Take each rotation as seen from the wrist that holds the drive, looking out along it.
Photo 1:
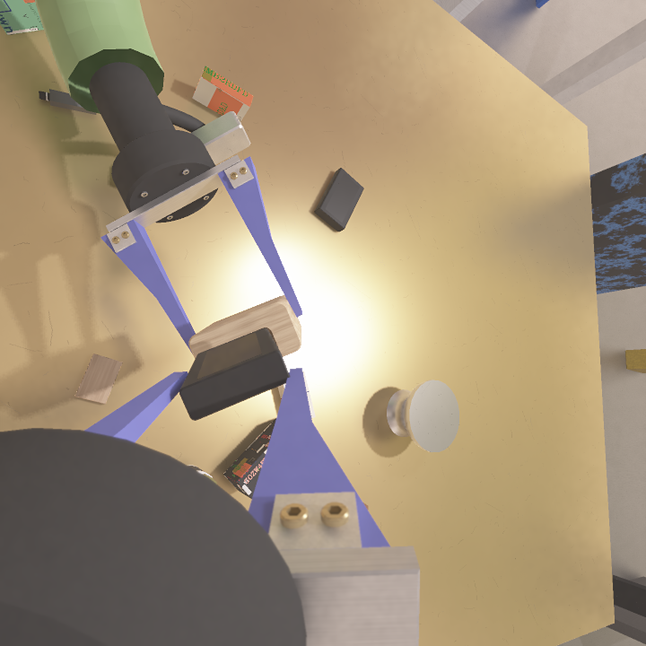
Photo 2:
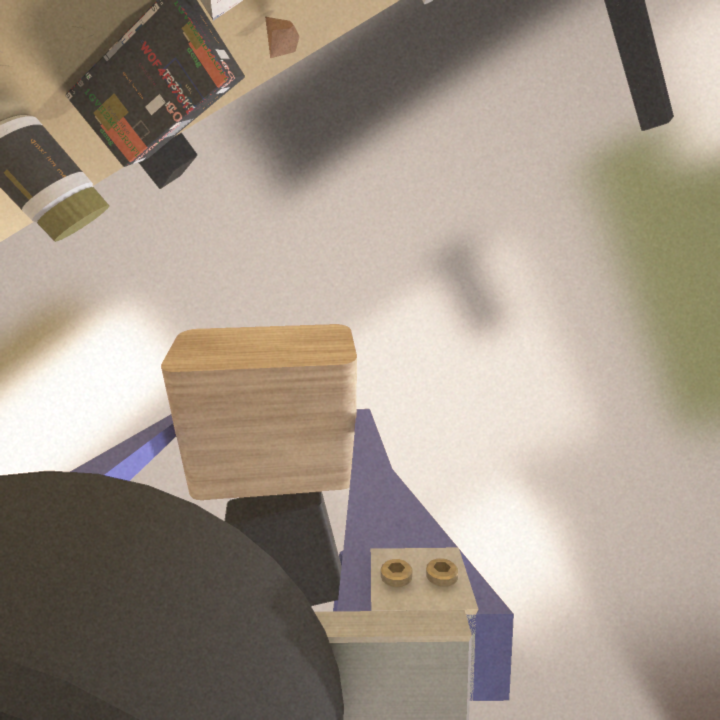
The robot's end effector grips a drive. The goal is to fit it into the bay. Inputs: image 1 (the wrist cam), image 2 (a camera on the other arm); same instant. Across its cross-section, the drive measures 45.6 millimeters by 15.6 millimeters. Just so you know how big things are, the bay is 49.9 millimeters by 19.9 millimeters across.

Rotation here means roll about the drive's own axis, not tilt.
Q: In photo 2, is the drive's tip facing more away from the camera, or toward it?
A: Toward
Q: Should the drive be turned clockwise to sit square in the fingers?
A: Yes
